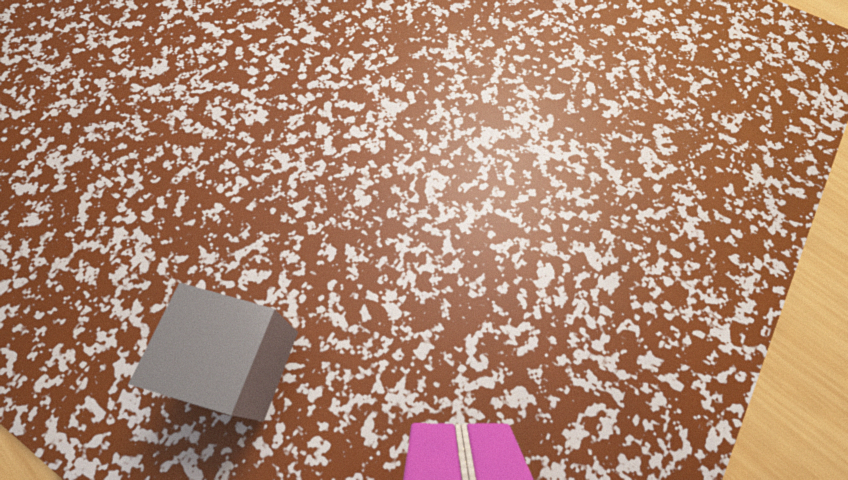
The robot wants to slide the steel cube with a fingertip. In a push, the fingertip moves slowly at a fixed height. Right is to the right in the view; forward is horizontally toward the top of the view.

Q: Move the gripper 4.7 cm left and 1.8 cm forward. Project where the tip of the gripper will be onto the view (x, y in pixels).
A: (245, 361)

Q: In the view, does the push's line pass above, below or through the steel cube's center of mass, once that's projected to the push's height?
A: Through it

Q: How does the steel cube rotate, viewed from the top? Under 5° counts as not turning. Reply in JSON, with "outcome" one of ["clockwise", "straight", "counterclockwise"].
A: {"outcome": "straight"}

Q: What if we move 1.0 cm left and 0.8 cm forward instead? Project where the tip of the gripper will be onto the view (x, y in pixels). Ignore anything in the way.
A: (412, 406)

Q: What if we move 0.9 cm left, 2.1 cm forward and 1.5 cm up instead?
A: (418, 329)

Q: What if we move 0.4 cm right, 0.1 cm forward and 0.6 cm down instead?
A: (474, 445)

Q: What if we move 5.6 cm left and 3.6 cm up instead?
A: (71, 447)
